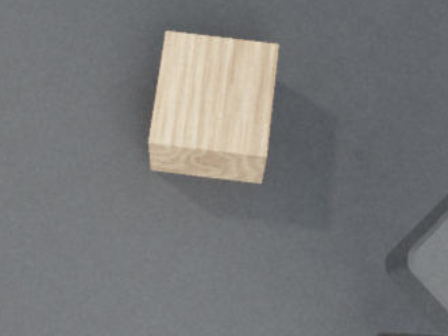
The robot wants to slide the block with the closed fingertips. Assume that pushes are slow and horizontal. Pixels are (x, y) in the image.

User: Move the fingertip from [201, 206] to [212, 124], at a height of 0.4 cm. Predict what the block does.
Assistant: It slides along with almost no turn.

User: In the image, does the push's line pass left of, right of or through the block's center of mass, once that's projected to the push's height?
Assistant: Through it

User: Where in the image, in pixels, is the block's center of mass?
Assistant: [214, 108]

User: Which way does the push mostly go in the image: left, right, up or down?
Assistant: up
